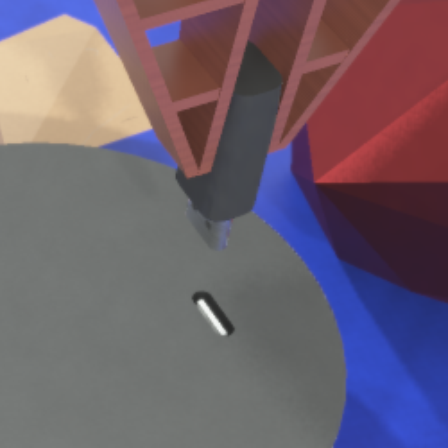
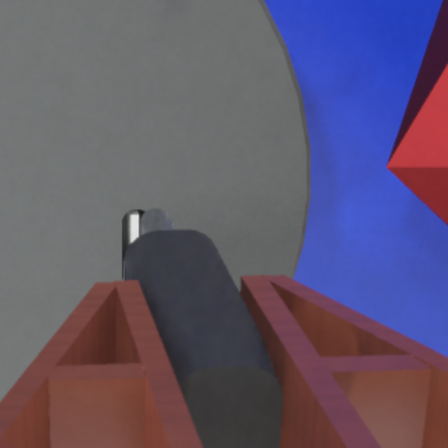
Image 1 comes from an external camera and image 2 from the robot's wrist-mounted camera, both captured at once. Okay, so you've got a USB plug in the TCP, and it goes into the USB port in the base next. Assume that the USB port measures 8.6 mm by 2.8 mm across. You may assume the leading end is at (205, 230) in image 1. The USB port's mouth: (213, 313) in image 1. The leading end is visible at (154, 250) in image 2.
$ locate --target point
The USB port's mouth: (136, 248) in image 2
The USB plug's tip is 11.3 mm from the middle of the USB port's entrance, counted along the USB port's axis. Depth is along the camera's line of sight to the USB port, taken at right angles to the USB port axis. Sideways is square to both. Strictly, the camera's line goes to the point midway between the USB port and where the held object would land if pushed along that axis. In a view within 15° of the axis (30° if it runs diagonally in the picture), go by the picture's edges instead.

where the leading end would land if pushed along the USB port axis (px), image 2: (134, 200)

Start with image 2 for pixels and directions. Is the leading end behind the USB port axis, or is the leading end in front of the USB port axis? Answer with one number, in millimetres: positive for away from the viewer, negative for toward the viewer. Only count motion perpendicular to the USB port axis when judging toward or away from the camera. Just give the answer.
-5.0

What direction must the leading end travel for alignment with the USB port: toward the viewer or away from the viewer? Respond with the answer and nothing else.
away
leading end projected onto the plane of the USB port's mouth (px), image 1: (193, 287)
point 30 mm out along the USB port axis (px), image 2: (198, 422)

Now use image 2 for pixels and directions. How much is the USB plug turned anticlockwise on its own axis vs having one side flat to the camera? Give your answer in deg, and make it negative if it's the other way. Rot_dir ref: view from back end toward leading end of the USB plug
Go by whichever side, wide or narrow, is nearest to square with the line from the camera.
-19
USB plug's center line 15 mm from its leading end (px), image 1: (224, 146)
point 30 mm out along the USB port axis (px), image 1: (252, 150)
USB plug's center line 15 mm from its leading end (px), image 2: (187, 335)

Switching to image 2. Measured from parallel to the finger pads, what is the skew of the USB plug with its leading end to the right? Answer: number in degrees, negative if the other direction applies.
0
